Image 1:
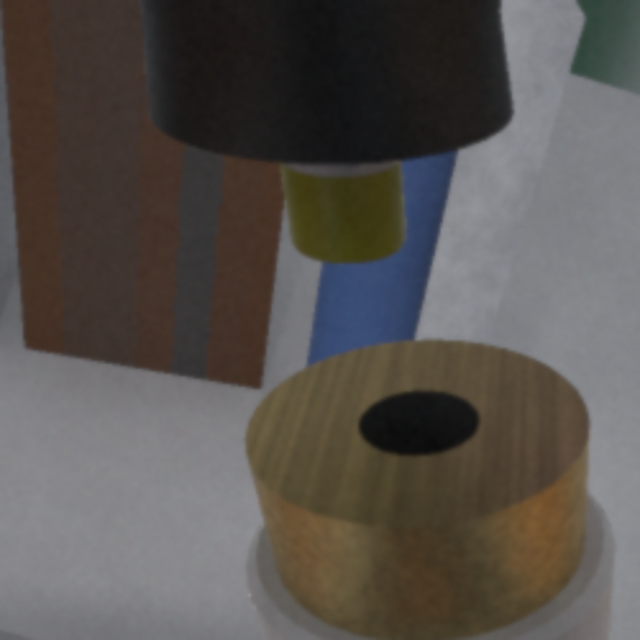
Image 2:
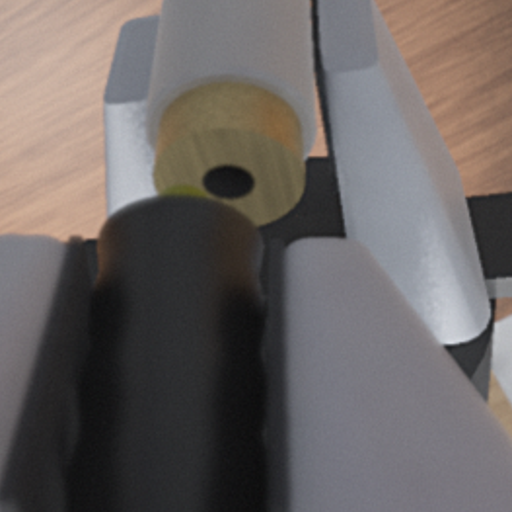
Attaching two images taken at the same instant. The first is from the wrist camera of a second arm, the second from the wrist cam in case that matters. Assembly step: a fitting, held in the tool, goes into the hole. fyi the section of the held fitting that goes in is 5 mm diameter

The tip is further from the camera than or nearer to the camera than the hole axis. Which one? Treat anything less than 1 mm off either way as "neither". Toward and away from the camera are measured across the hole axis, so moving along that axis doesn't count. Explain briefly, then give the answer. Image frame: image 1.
Image 1: tip at (349, 241), hole at (419, 421)
Image 2: tip at (183, 201), hole at (228, 182)
Let g be the gap along the axis, d the offset away from image 1's camera, and s the offset to the right in image 1
s ≈ -2.1 mm
In image 1 it looks 7.9 mm out along the axis: 0.85 g + 0.52 d + 0.01 s = 7.9
In image 2 it looks 1.9 mm out along the axis: 0.76 g - 0.6 d - 0.27 s = 1.9
Solving: g = 6.0 mm, d = 5.4 mm
Answer: Further

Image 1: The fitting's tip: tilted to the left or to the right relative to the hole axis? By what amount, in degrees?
Left, 3°

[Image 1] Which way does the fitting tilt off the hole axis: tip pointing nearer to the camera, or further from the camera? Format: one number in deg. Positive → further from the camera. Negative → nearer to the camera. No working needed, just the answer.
-1
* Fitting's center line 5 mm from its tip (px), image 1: (336, 116)
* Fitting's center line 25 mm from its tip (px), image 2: (170, 470)
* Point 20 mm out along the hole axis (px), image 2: (220, 361)
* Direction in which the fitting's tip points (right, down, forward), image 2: [-0.02, -0.77, 0.64]
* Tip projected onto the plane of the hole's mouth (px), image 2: (187, 153)
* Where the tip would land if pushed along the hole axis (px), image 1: (367, 367)

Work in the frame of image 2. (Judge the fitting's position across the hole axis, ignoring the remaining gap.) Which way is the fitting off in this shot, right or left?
It's off to the left.

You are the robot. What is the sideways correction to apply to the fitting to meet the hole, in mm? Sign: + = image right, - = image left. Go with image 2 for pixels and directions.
+4.2 mm

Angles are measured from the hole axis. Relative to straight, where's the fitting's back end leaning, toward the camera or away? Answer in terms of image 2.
It's leaning toward the camera.
